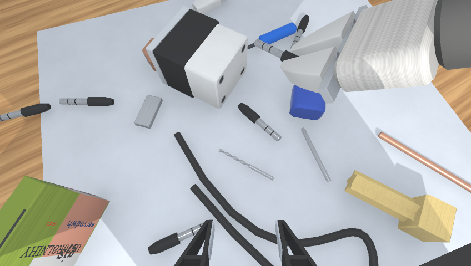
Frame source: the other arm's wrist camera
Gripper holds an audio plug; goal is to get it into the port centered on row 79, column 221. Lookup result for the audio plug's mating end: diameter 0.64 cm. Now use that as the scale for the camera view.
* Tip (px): [255, 42]
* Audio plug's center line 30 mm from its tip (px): [283, 55]
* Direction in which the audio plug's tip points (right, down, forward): [-0.76, -0.52, 0.38]
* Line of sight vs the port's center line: 71 degrees
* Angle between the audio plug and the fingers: 36 degrees
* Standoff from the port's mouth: 10.6 mm
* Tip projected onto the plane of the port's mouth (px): [245, 37]
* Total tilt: 13 degrees
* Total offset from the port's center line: 44.5 mm
